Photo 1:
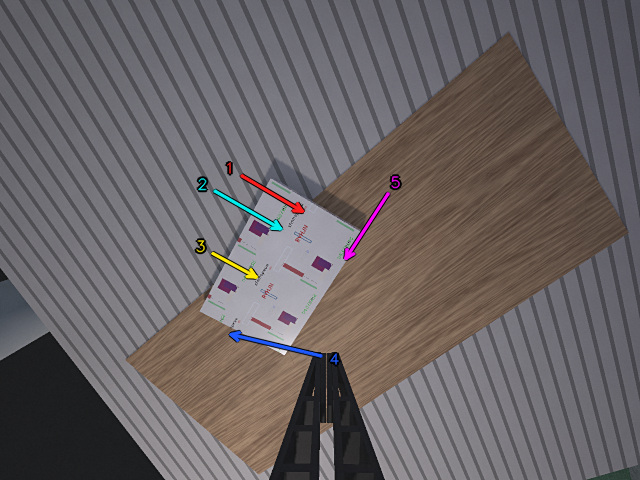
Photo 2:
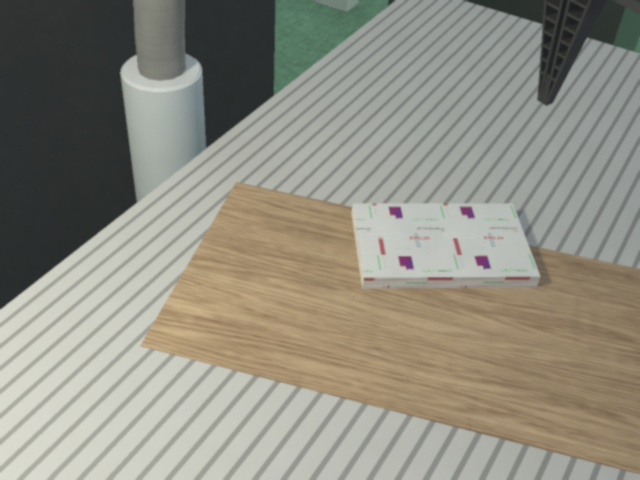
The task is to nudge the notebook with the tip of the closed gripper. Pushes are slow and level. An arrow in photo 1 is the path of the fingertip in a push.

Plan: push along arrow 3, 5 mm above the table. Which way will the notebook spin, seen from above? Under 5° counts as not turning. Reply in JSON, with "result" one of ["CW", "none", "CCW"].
{"result": "CCW"}
